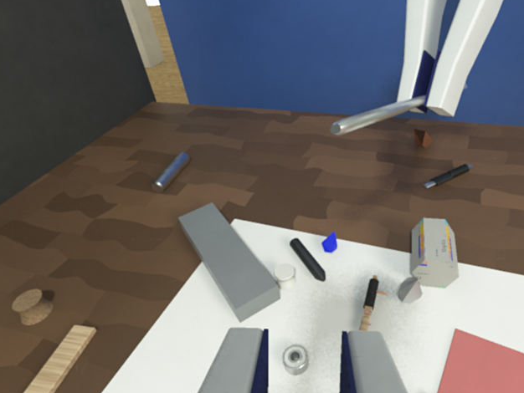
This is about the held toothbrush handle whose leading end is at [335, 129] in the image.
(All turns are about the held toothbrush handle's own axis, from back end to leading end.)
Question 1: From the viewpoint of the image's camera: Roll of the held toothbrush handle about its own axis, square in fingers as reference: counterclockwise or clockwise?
counterclockwise
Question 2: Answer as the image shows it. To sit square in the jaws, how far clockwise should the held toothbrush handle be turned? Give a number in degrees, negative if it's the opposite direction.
27
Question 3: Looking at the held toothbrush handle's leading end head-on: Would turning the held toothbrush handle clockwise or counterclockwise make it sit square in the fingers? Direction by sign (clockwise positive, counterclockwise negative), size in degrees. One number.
27
